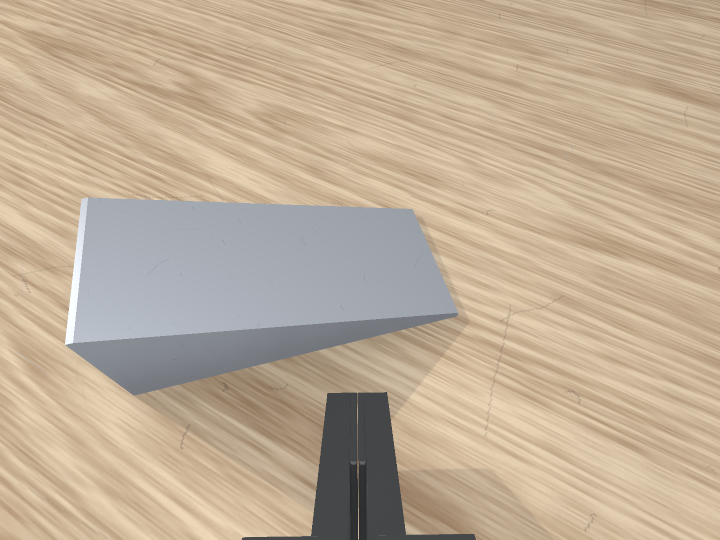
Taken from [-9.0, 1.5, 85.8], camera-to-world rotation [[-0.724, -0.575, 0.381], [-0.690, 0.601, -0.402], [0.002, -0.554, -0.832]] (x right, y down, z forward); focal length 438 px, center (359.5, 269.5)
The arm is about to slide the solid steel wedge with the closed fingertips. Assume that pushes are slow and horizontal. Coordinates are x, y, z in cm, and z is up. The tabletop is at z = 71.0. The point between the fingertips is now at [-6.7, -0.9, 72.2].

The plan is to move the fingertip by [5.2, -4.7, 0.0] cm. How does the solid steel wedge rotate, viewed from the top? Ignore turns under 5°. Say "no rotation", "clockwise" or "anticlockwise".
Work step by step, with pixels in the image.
The push goes from [357, 426] to [344, 240].
In the image, it goes mostly up.
The center of mass is at [239, 282].
The push's line passes right of the center of mass.
Pushing up, right of the center of mass, turns it counterclockwise.
Answer: anticlockwise
